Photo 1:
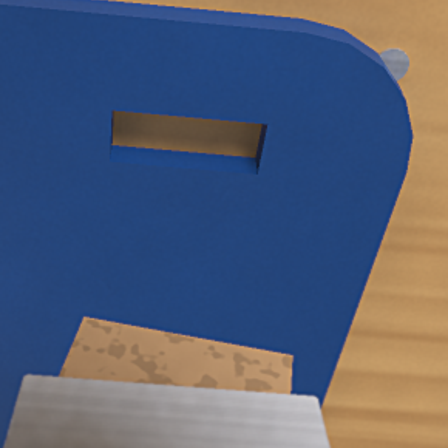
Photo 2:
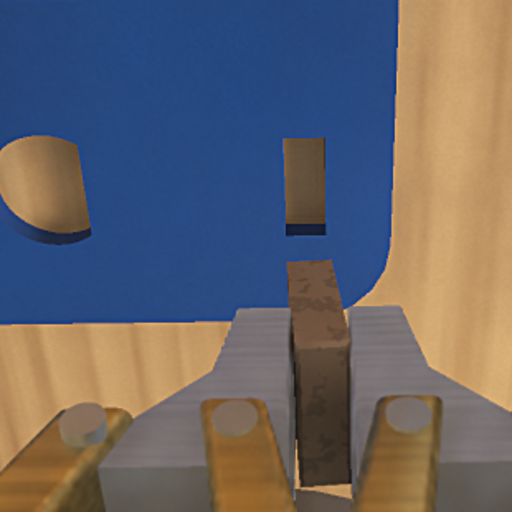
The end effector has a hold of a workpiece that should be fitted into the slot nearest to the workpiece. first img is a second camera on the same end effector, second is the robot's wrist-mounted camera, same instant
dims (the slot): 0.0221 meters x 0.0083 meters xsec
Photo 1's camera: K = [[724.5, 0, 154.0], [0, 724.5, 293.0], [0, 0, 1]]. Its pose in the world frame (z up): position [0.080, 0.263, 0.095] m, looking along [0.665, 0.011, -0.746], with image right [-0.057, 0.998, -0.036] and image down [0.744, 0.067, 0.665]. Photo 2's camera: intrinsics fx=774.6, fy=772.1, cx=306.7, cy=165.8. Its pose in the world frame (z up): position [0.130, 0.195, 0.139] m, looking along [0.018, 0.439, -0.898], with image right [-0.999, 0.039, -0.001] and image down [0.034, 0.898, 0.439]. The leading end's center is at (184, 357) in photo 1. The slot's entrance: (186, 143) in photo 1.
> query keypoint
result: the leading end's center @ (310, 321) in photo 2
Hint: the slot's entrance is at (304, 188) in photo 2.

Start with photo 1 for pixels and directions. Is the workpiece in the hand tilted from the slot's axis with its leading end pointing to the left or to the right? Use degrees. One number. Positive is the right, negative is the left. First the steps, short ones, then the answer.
Leading end at (184, 357)
10 mm back along its center line: (166, 431)
If it were straight, that would be at (183, 439)
The difference has a component of 16.8 px to the left
At about 11.28 px/mm, that's 16.8 / 11.28 = 1.5 mm
Its rear end leans asin(1.5 / 10) = 9° that way, so its leading end points to the right
Answer: 9
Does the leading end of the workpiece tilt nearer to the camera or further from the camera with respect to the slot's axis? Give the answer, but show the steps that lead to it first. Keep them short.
Leading end at (184, 357)
10 mm back along its center line: (166, 431)
If it were straight, that would be at (183, 439)
The difference has a component of 5.9 px nearer to the camera
At about 6.96 px/mm, that's 5.9 / 6.96 = 0.8 mm
Its rear end leans asin(0.8 / 10) = 5° that way, so its leading end points further from the camera
Answer: Further
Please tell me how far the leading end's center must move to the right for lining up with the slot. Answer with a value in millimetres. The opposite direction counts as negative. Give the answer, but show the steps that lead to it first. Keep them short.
Leading end at (184, 357), slot at (186, 143)
Gap along the axis ≈ 43.5 mm
Pushed straight in, it lands at (185, 136)
Its miss has a component of 1.0 px to the left
Scale that way ≈ 6.92 px/mm
Offset = 1.0 / 6.92 = 0.1 mm
Answer: 0.1
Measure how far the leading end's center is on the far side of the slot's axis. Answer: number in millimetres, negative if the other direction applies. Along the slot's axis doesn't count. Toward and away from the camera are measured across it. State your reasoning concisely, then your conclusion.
Photo 1: leading end at (184, 357), slot at (186, 143)
Photo 2: leading end at (310, 321), slot at (304, 188)
Let g be the gap along the axis, d the offset away from photo 1's camera, and s the offset to the right in photo 1
s ≈ -0.1 mm
In photo 1 it looks 20.8 mm out along the axis: 0.5 g + 0.87 d = 20.8
In photo 2 it looks 1.1 mm across the axis (right is positive): -0.99 d + 0.13 s = 1.1
Solving: g = 43.6 mm, d = -1.1 mm
Answer: -1.1
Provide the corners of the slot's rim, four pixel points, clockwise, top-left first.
(111, 110), (267, 124), (257, 174), (109, 161)
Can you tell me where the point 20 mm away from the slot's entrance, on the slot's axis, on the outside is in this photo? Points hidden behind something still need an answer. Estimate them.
(186, 225)
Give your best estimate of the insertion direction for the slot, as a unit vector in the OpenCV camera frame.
[0.04, -0.66, 0.75]
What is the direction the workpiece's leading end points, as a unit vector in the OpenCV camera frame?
[0.19, -0.59, 0.79]
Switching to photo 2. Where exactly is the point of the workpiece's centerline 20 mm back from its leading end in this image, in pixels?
(321, 398)
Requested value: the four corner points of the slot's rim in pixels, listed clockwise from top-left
(282, 138), (325, 137), (325, 235), (285, 235)
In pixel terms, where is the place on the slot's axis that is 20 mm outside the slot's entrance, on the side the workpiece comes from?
(304, 240)
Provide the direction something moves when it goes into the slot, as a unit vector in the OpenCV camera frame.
[0.00, -0.44, 0.90]
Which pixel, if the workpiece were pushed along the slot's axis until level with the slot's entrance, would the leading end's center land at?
(310, 187)
